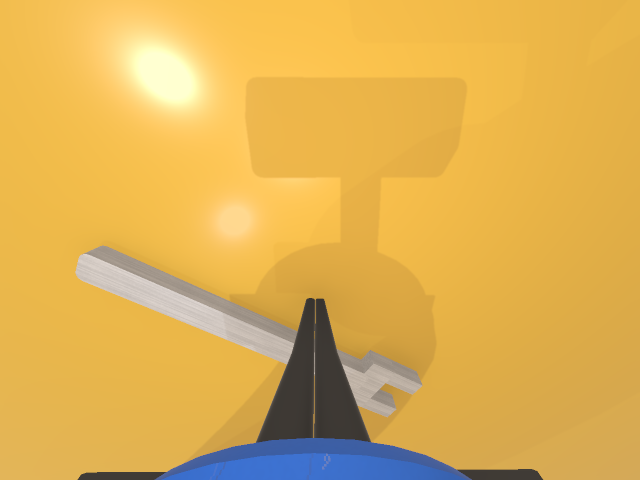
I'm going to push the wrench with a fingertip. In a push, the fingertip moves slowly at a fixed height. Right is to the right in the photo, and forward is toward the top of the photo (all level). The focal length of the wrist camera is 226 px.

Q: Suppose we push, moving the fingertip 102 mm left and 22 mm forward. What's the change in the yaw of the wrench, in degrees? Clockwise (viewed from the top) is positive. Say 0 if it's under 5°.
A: -9
